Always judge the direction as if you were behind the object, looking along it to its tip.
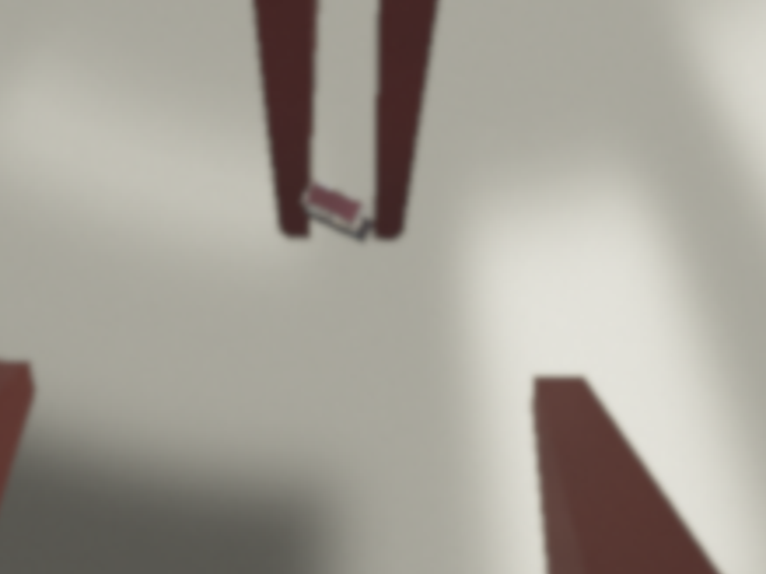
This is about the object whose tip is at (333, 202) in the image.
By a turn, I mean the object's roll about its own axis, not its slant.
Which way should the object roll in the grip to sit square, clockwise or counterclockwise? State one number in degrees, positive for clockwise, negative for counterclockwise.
24
